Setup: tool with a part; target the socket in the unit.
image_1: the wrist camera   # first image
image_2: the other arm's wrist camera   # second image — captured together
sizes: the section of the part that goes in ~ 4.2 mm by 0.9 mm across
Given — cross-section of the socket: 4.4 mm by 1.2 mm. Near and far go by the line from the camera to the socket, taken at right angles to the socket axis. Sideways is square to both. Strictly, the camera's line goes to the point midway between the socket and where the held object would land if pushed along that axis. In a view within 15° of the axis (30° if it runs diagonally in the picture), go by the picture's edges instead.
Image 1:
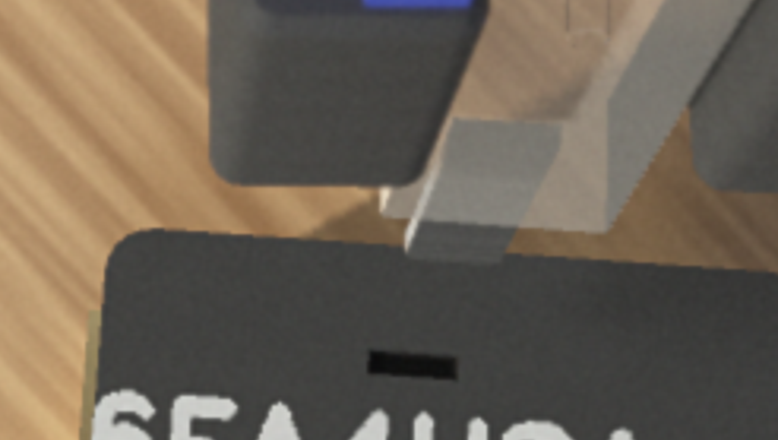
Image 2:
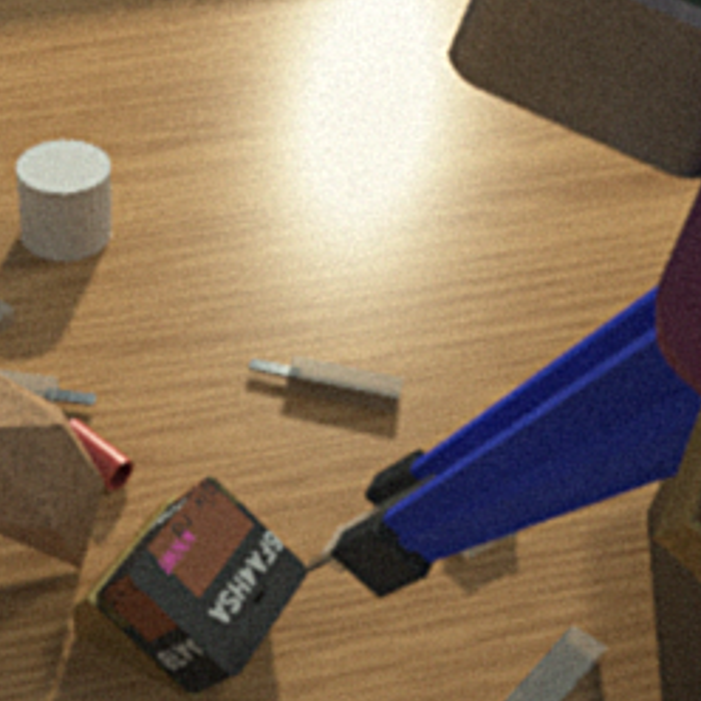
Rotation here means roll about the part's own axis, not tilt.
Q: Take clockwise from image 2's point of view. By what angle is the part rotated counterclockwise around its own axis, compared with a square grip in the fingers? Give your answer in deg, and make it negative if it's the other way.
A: -4
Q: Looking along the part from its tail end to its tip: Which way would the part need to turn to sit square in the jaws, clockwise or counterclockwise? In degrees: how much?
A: counterclockwise, 4°
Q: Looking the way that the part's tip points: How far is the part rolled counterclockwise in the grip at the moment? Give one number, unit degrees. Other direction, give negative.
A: -4
